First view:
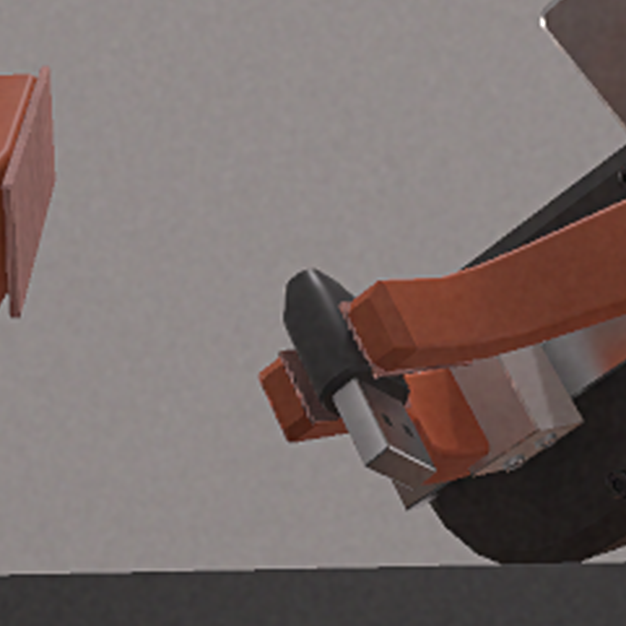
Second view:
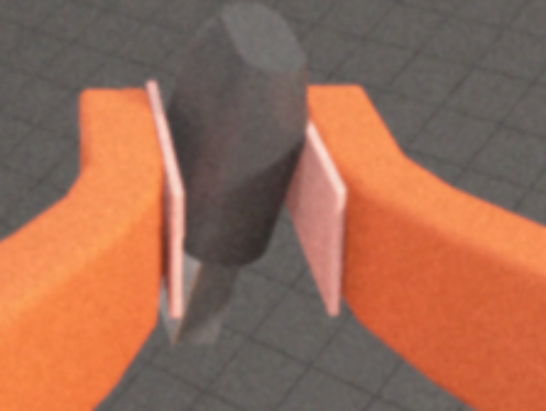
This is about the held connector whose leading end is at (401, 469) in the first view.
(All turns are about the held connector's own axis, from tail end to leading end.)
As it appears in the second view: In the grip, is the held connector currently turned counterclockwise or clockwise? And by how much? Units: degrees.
11° counterclockwise
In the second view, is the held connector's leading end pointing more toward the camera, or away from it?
away
